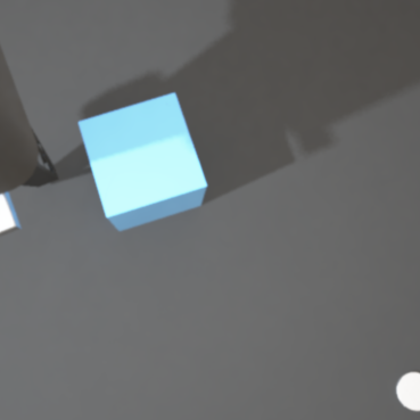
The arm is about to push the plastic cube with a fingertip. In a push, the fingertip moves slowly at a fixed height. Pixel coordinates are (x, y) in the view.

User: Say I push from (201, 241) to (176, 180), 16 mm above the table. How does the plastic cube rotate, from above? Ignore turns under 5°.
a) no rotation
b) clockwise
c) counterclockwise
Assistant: c
